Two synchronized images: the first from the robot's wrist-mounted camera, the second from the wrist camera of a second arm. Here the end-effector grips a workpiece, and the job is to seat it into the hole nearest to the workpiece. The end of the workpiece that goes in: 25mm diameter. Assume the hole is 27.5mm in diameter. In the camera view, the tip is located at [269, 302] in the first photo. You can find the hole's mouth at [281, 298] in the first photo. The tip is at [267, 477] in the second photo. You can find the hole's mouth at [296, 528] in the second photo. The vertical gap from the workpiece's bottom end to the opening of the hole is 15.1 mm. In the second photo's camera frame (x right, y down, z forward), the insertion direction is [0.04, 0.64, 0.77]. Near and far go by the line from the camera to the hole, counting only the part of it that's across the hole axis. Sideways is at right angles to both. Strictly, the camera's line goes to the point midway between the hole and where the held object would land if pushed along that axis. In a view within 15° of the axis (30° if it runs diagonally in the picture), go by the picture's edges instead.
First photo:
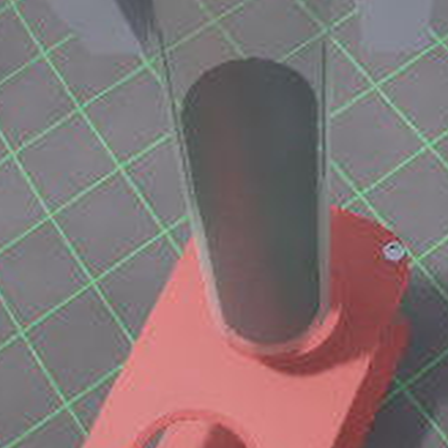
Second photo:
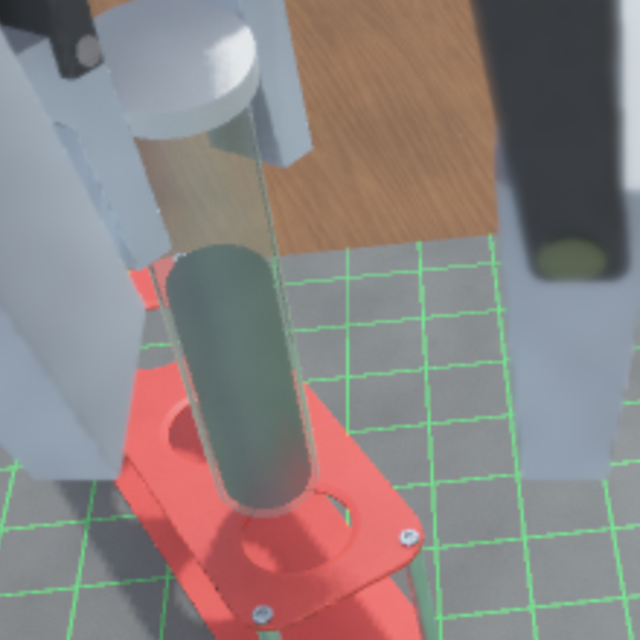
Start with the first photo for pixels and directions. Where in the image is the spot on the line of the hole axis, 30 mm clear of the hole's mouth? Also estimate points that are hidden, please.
[263, 253]
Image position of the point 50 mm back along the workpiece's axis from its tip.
[255, 172]
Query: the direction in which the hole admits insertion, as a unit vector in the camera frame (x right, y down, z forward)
[-0.04, 0.48, 0.88]
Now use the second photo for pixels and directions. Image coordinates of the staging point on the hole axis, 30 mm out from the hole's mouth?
[270, 442]
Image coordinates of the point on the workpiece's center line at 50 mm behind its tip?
[233, 339]
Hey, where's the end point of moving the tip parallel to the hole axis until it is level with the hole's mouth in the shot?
[280, 518]
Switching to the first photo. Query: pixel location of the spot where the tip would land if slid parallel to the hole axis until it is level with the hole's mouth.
[278, 321]
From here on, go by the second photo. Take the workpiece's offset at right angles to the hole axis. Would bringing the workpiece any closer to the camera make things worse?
No
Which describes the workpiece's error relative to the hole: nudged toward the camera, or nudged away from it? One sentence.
It's nudged away from the camera.
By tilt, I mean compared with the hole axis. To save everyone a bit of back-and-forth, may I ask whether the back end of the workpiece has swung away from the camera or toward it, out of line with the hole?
Toward
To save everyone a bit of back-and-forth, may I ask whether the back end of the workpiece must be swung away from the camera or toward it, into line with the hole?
Away
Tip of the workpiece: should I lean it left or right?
Right.
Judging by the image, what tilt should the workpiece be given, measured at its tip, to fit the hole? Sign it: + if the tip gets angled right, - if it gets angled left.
2.1°
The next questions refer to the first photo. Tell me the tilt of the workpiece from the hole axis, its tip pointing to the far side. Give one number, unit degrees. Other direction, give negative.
-6.4
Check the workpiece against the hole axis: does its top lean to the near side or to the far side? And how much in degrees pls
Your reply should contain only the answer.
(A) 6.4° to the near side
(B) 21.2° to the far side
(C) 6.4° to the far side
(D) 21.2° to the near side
C
